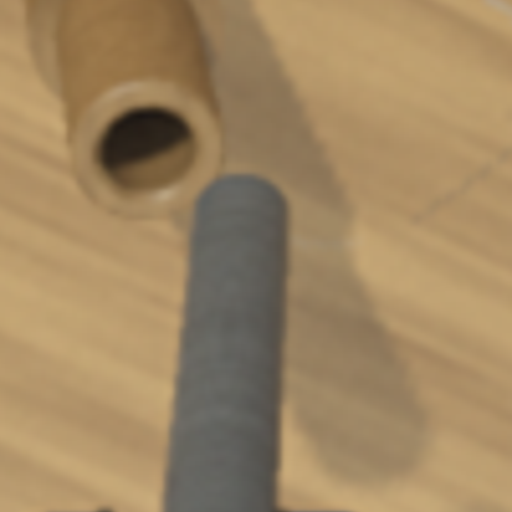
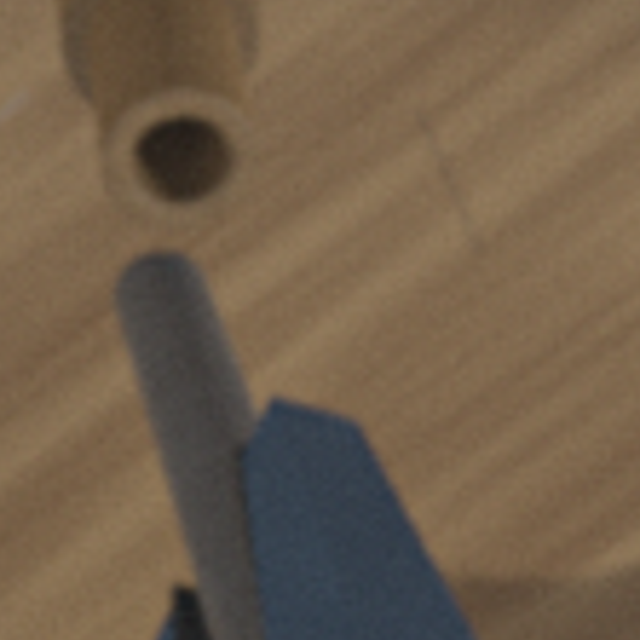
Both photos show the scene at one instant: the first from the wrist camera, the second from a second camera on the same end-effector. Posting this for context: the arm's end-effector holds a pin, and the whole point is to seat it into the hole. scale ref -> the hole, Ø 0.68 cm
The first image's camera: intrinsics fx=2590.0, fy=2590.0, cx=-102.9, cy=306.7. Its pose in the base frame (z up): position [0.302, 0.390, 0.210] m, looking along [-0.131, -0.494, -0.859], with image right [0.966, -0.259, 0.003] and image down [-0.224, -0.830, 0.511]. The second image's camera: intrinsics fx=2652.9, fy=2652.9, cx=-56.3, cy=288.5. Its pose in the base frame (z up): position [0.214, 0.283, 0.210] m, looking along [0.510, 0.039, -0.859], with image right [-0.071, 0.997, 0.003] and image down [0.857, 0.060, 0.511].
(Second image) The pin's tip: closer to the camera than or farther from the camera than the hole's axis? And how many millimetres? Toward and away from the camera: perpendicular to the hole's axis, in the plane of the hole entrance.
Farther, 5 mm

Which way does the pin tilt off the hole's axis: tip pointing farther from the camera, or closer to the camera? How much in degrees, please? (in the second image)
Farther, 7°

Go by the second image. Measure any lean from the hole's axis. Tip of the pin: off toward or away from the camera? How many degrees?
Away, 7°

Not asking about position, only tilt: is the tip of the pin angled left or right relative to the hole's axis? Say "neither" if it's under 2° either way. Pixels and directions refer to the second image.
Left

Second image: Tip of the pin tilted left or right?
Left

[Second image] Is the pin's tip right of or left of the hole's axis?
Left

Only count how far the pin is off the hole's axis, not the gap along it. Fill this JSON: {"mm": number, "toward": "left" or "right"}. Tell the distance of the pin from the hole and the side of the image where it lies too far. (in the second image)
{"mm": 3, "toward": "left"}
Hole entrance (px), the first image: (148, 153)
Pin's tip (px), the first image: (241, 216)
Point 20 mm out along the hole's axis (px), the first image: (175, 300)
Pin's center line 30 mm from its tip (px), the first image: (222, 465)
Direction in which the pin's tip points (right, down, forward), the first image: [0.15, -0.50, 0.85]
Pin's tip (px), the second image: (160, 294)
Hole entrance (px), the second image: (181, 164)
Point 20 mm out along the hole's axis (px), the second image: (206, 316)
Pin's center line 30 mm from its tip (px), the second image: (231, 502)
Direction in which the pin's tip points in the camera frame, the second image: [-0.06, -0.38, 0.92]
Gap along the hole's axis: 9 mm
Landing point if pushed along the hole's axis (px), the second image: (151, 229)
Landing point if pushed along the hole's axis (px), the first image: (226, 154)

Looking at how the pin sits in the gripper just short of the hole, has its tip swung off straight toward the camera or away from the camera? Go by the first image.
Its tip has swung 2° away from the camera.
